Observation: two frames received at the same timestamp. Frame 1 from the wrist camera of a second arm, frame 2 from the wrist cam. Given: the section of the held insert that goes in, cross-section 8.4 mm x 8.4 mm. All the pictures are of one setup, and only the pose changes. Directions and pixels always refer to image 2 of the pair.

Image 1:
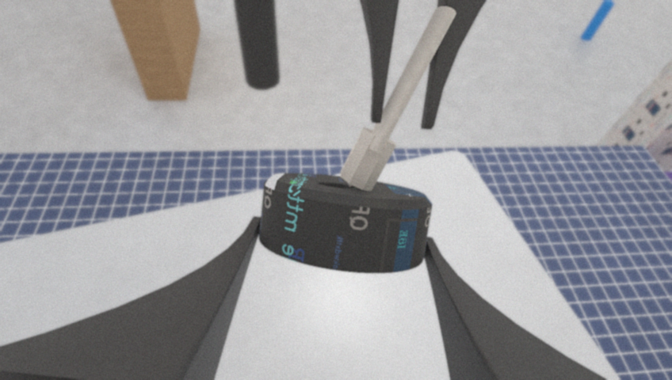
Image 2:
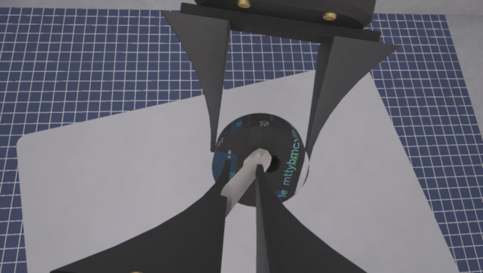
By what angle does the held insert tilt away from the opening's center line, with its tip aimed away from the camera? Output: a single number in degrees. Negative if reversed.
14.2
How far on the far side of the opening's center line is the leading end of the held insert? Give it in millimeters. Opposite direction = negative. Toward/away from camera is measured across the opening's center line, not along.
-4.6
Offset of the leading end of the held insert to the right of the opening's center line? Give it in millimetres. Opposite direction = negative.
-3.2
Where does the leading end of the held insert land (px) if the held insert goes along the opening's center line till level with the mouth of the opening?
(261, 155)
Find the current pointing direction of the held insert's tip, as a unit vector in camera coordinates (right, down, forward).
[0.33, -0.26, 0.91]
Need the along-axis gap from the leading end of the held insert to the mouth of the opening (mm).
1.7 mm

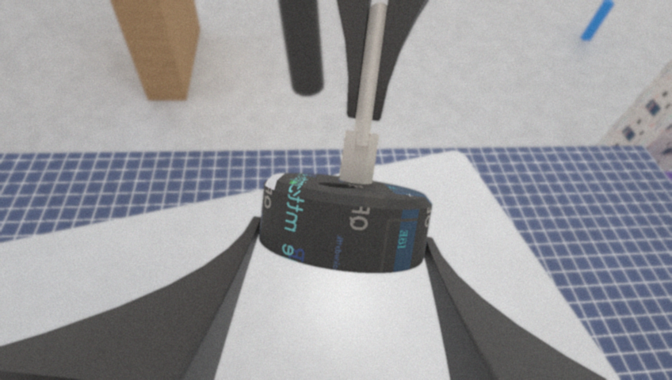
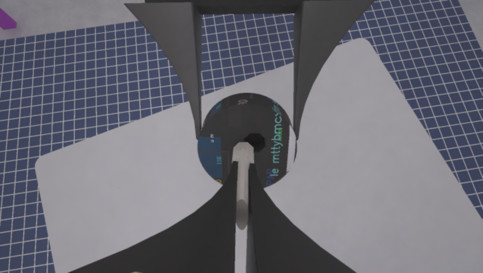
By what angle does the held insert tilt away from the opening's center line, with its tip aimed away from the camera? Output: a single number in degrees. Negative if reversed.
2.6
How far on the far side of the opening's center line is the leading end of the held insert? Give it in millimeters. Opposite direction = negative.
2.9
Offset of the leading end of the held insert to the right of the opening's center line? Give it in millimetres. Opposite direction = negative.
-4.8
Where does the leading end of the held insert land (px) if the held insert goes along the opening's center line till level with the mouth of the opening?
(243, 149)
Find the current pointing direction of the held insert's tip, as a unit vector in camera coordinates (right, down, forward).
[0.03, -0.43, 0.90]
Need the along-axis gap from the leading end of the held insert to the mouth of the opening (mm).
1.3 mm

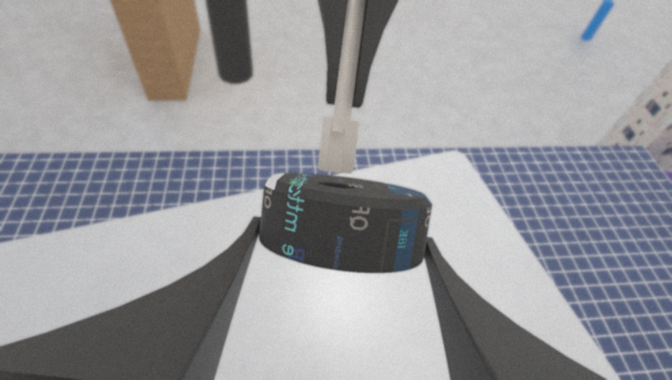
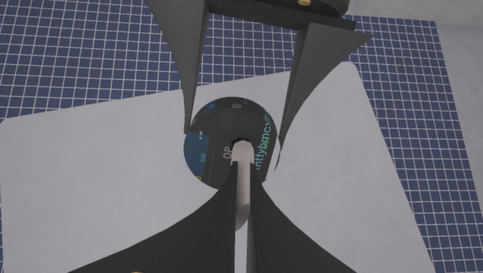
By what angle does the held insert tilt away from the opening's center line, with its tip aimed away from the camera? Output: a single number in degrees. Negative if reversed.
0.0
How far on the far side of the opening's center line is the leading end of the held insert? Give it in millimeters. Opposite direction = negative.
-1.2
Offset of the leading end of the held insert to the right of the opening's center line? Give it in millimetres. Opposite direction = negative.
1.0
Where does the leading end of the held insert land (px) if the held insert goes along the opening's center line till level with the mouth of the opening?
(243, 144)
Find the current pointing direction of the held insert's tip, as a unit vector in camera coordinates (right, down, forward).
[0.03, -0.47, 0.88]
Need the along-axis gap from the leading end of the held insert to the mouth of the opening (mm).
3.6 mm
